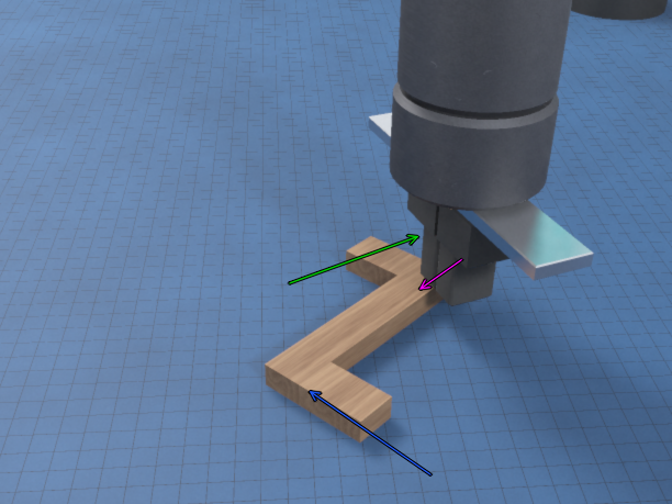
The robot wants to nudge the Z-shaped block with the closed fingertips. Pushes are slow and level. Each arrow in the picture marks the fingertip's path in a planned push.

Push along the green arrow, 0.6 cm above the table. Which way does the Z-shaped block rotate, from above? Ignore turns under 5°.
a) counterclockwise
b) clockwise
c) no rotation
b
